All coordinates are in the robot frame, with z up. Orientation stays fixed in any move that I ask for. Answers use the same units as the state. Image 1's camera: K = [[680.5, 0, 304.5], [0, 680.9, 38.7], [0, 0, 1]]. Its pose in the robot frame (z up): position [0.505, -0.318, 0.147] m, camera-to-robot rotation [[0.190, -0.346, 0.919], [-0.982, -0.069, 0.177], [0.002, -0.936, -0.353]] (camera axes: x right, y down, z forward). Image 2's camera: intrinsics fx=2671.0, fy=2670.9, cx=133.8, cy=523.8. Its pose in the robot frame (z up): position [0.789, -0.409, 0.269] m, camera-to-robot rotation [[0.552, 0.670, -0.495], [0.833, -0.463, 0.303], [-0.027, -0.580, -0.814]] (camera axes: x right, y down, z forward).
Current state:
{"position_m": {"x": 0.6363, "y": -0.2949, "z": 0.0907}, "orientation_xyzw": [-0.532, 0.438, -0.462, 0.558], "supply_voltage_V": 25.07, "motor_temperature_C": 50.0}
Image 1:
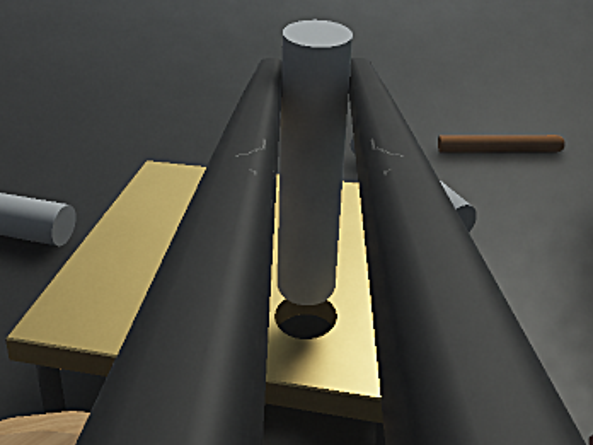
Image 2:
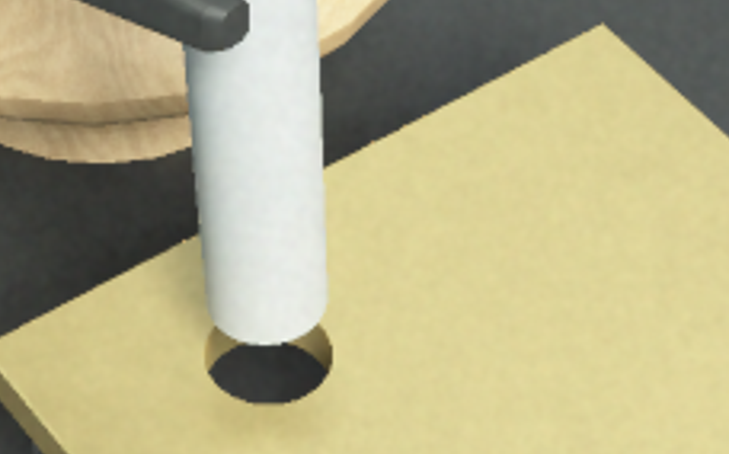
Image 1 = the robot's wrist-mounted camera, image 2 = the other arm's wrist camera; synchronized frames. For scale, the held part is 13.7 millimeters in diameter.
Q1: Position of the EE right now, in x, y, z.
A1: {"x": 0.6363, "y": -0.2949, "z": 0.0907}
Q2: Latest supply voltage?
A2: 25.07 V
